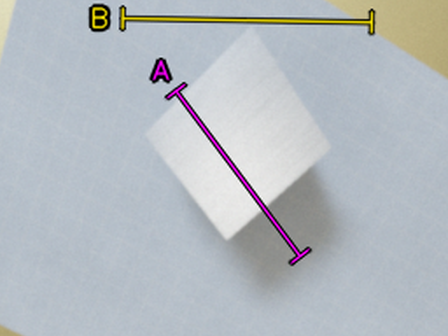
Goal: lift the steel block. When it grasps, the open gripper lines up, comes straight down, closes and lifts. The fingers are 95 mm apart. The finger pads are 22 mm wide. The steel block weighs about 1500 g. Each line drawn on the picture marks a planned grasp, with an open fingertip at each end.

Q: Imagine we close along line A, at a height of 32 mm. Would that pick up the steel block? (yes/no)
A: yes
